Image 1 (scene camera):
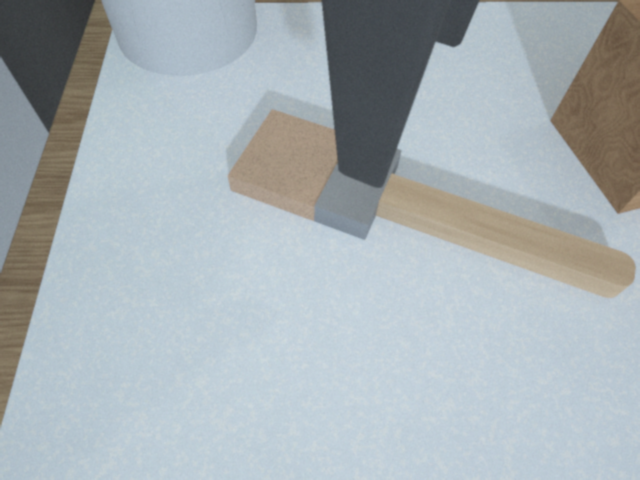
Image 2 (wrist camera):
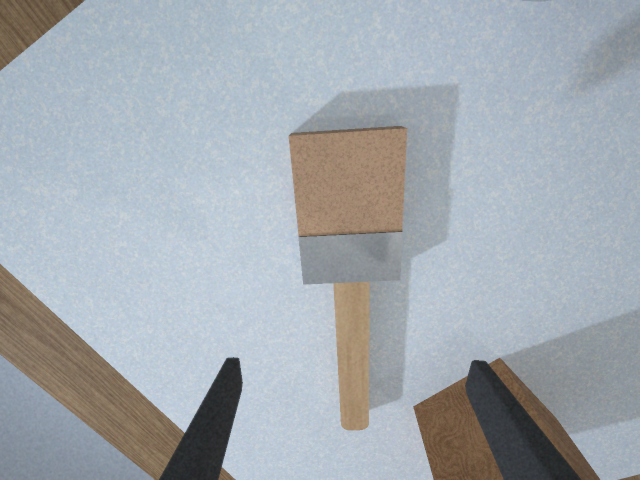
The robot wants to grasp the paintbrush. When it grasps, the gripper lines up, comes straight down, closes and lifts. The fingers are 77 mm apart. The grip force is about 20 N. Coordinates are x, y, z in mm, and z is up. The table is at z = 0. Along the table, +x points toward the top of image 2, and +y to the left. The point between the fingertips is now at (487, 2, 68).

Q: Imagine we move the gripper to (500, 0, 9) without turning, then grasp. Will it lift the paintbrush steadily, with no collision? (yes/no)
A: yes

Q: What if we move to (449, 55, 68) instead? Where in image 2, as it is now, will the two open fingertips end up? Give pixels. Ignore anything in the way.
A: (118, 440) and (313, 443)

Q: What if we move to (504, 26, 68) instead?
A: (161, 330) and (402, 333)
